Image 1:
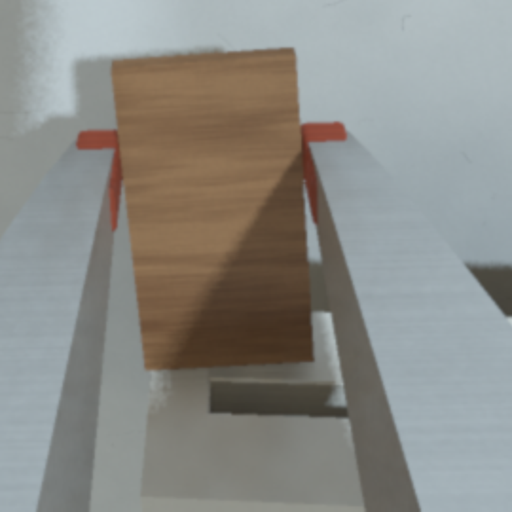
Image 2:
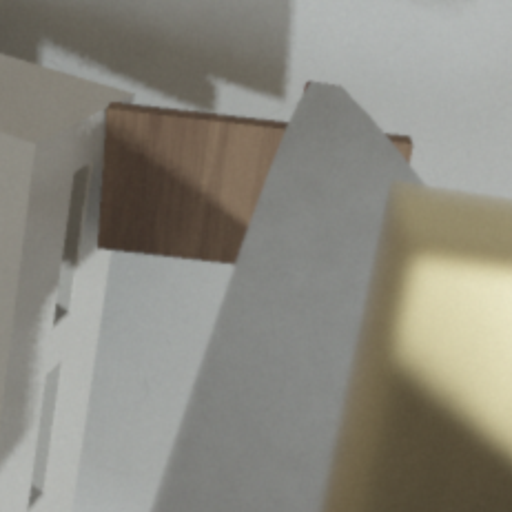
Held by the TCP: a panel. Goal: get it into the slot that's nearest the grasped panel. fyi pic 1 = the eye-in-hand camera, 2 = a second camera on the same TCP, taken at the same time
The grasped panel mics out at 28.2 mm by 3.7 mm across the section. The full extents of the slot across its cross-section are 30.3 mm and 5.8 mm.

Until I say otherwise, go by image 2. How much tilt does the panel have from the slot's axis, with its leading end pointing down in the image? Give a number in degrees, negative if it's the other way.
+12

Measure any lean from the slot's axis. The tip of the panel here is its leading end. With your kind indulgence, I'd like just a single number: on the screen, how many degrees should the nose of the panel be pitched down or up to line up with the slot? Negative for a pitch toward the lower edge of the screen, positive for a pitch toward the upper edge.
+12°

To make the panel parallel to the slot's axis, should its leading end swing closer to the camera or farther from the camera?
Farther

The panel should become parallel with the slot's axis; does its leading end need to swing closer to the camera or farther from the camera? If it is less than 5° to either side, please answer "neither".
Farther

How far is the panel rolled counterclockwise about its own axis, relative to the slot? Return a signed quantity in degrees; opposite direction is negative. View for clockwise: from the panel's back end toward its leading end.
+4

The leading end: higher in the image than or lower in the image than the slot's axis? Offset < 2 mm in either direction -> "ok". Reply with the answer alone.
Higher

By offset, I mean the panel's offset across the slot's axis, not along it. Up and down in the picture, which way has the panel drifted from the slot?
Up

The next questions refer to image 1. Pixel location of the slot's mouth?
[302, 398]

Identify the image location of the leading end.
[229, 360]

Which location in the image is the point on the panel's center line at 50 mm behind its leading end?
[205, 86]

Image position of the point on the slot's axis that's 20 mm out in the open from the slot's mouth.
[305, 324]

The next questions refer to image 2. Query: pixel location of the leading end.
[103, 176]

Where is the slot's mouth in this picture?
[72, 245]

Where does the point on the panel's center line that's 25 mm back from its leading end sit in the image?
[238, 191]

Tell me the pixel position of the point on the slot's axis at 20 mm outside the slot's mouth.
[171, 281]

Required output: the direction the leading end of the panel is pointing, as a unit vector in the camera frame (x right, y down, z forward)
[-0.99, -0.12, 0.00]

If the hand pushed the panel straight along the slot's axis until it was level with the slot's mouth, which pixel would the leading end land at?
[97, 174]

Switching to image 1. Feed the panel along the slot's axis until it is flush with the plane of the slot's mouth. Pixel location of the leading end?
[229, 364]

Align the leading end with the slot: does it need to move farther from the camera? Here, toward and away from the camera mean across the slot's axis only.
No

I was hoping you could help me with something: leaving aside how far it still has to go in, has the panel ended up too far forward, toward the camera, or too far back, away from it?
back
